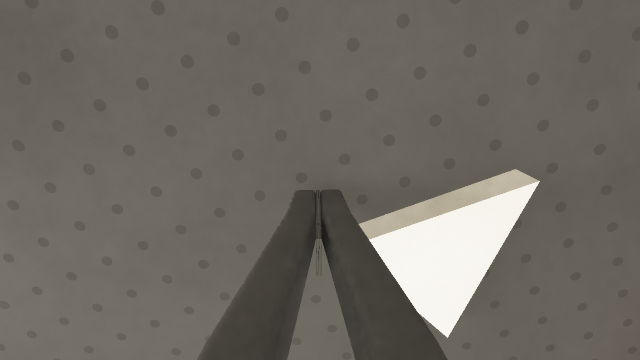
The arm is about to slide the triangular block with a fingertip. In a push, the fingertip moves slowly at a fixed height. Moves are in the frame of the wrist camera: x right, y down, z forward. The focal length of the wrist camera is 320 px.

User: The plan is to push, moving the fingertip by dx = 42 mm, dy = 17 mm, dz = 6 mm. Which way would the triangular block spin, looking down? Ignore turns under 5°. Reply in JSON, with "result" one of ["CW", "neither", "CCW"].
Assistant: {"result": "CCW"}

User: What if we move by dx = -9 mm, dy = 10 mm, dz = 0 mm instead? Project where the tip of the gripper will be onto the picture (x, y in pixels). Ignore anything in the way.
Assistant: [298, 227]

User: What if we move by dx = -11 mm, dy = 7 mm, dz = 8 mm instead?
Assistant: [294, 218]

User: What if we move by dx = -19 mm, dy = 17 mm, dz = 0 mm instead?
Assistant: [274, 242]
